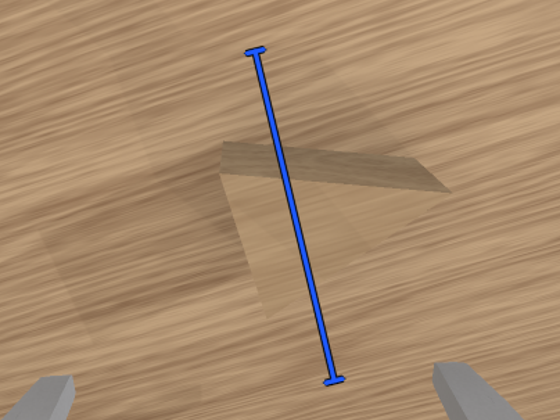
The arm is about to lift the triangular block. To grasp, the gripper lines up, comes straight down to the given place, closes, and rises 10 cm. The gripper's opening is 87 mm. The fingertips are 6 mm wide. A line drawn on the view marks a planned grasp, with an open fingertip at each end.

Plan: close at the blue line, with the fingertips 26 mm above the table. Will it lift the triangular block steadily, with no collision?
Yes
